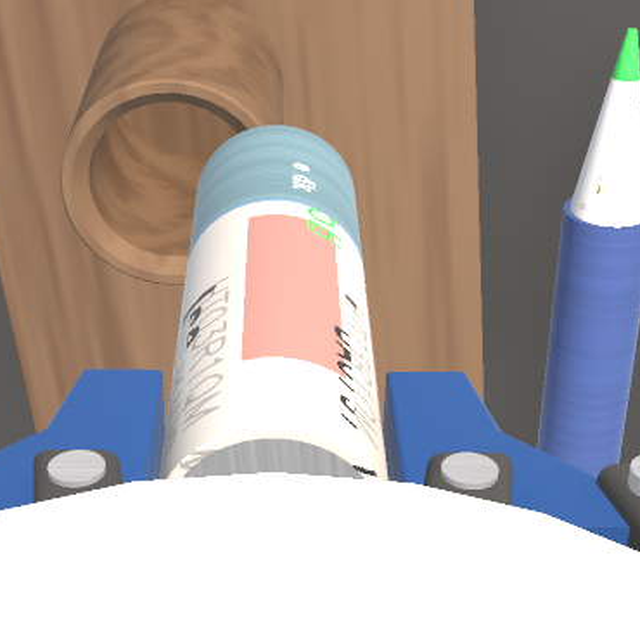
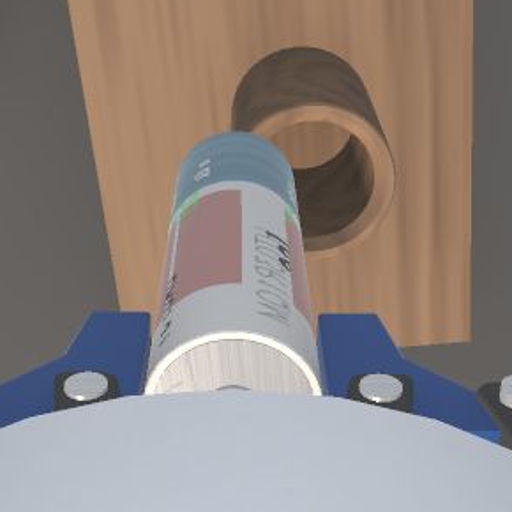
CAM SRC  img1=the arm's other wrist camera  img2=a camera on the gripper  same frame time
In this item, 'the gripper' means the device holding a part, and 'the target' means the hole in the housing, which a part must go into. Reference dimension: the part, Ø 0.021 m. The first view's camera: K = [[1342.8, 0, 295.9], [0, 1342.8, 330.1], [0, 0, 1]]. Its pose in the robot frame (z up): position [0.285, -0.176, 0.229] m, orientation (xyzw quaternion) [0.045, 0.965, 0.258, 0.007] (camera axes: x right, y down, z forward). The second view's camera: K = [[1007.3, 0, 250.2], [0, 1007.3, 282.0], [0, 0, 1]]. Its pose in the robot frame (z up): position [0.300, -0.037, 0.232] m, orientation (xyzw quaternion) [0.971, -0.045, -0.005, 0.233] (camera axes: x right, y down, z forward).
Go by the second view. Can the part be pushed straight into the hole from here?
No. Shift the part 13.9 mm right and 1.8 mm to the far side. Then guide it straight in.
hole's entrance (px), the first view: [171, 187]
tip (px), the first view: [275, 198]
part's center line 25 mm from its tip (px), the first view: [275, 287]
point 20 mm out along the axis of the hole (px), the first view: [160, 254]
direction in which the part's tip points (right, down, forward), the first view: [-0.01, -0.50, 0.87]
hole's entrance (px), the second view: [313, 184]
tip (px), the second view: [235, 187]
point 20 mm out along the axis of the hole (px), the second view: [321, 229]
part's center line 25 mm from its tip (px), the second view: [234, 246]
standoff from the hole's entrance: 2.6 mm
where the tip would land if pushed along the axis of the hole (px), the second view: [235, 181]
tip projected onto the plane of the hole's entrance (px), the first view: [275, 190]
